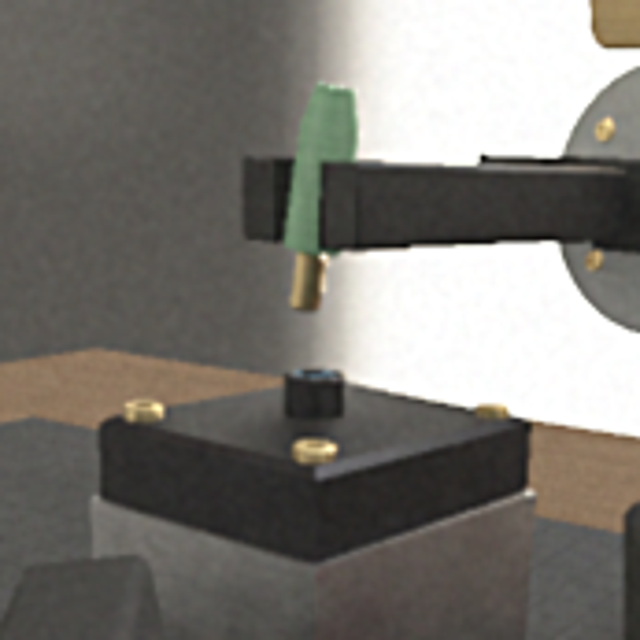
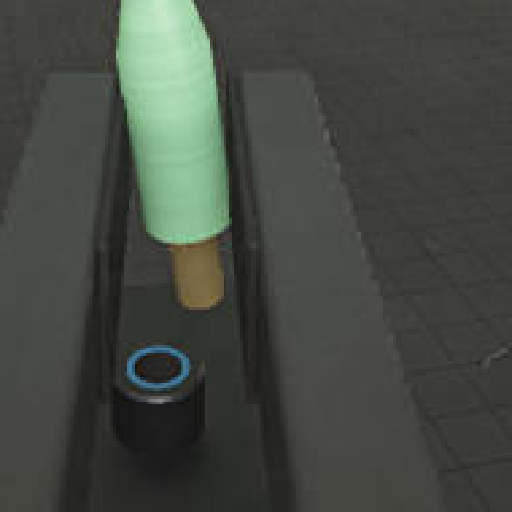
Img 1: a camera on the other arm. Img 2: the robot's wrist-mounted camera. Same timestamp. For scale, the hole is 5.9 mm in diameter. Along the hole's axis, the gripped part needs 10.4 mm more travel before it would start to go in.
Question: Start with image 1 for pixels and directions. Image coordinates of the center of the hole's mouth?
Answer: [314, 373]
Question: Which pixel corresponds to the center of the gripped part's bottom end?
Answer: [304, 310]
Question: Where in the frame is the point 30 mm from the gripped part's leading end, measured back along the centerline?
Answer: [328, 139]
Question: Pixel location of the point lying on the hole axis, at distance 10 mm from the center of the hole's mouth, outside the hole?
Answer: [315, 317]
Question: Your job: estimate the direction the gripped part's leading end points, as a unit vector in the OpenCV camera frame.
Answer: [-0.17, 0.92, 0.35]
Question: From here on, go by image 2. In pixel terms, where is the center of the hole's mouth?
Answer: [157, 367]
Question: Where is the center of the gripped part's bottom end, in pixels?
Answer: [202, 299]
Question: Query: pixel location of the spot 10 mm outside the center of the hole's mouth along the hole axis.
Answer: [156, 291]
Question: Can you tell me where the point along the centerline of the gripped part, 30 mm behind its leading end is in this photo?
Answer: [165, 62]
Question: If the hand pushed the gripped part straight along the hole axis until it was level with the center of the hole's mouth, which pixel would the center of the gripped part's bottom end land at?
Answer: [202, 378]
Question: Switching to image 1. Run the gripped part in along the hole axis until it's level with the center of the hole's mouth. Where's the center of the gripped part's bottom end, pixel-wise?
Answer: [303, 367]
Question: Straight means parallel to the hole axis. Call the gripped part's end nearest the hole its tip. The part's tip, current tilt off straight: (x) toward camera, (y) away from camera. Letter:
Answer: y
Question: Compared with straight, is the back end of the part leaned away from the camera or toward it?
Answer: Toward the camera
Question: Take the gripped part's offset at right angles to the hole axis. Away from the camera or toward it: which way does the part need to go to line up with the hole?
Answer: toward
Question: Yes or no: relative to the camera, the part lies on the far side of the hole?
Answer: Yes
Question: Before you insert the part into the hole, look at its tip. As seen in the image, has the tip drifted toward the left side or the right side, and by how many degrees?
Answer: The left side, 7 degrees
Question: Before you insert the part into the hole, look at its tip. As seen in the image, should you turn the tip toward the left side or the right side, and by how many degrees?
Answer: The right side, 7 degrees
